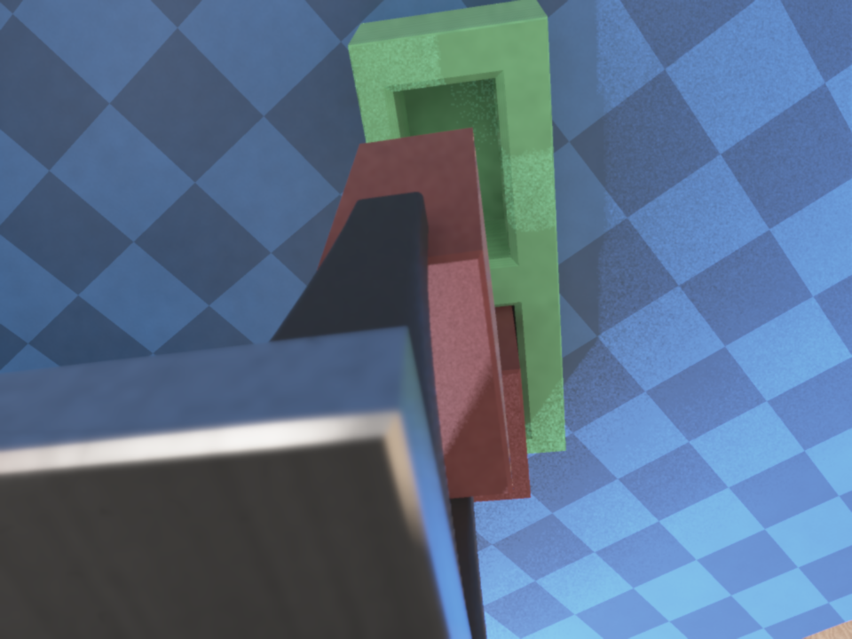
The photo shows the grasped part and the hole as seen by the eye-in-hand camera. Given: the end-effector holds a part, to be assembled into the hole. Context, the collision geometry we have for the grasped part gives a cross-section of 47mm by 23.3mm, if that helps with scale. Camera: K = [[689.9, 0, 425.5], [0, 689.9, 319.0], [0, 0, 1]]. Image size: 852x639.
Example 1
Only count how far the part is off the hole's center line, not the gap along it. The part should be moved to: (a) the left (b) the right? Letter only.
b
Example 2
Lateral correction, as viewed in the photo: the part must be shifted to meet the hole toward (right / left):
Right
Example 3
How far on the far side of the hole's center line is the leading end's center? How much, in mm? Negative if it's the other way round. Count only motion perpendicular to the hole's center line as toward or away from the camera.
1.1
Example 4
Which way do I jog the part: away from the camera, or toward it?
toward
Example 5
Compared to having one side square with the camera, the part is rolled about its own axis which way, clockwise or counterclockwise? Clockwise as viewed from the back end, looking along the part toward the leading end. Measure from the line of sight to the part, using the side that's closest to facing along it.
Counterclockwise
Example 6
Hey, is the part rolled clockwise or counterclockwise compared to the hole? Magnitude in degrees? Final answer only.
1 degree counterclockwise
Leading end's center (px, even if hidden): (433, 237)
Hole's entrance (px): (455, 182)
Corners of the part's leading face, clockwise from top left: (364, 145), (468, 130), (492, 316), (403, 327)
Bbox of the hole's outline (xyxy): [392, 79, 510, 270]
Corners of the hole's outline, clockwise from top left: (392, 93), (495, 79), (510, 260), (421, 270)
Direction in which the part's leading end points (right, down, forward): [0.03, -0.54, 0.84]
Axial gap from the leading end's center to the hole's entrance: 29.9 mm
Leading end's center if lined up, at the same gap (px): (456, 233)
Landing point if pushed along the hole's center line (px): (435, 186)
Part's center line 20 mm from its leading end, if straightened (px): (430, 282)
